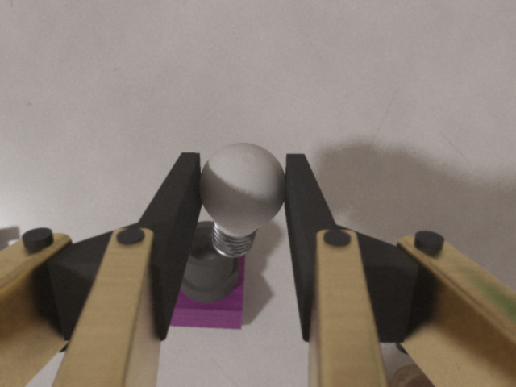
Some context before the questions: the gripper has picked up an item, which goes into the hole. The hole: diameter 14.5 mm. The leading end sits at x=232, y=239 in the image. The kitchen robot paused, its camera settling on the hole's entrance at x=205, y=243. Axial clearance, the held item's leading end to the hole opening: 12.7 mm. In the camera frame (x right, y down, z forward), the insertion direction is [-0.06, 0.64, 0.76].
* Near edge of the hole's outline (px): x=205, y=260
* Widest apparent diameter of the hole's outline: 40 px
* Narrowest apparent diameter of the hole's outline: 33 px
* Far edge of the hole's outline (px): x=205, y=226
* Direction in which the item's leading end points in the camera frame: [-0.14, 0.58, 0.80]
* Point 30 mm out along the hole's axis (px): x=202, y=188
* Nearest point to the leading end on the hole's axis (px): x=204, y=222
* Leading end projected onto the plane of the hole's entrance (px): x=232, y=260
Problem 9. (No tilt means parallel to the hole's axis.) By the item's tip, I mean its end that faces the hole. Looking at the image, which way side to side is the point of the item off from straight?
Left
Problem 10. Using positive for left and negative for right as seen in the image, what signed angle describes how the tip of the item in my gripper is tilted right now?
5°
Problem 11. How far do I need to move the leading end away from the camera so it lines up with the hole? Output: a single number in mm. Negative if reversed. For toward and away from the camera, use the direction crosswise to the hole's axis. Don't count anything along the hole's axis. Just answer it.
8
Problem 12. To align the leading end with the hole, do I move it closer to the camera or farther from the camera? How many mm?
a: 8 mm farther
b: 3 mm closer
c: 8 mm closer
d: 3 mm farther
a
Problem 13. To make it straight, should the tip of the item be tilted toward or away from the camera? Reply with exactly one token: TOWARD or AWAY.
TOWARD
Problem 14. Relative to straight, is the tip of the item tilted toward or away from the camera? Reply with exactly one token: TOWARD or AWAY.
AWAY
